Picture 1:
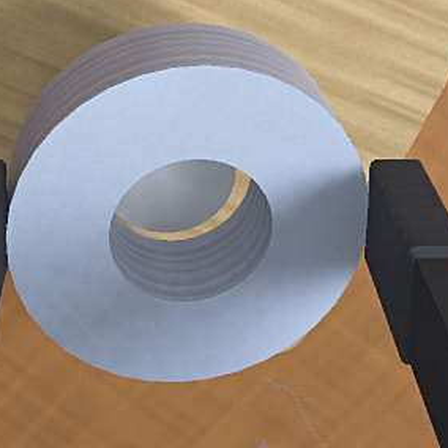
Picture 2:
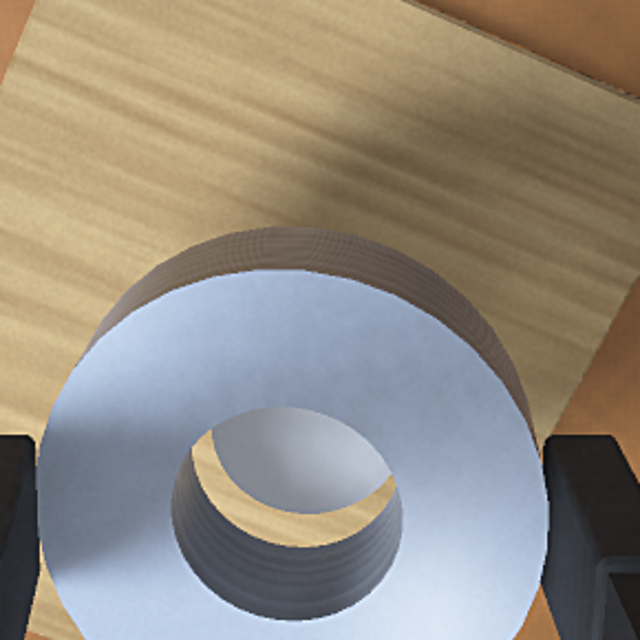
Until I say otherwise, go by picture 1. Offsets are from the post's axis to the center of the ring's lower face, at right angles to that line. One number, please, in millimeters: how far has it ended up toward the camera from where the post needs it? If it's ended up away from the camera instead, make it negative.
+1.1 mm

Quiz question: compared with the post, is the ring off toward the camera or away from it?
Toward it

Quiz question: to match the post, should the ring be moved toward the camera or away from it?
Away from it

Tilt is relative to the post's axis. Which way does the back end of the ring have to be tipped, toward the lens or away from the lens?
Toward the lens

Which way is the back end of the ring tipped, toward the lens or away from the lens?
Away from the lens

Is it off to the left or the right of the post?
right

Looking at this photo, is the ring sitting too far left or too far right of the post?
It's sitting too far right.

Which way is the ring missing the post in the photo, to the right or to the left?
It's missing it to the right.

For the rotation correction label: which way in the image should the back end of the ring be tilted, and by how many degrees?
Left, 7°

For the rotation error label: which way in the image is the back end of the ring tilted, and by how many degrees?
Right, 7°
